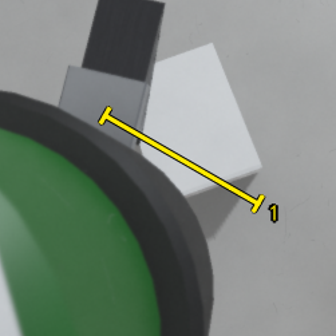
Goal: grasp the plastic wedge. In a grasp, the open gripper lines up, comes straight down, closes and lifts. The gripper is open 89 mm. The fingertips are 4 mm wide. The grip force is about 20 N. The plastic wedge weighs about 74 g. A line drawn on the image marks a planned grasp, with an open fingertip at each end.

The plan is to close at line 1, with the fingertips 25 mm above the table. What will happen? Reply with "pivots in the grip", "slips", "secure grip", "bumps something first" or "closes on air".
slips
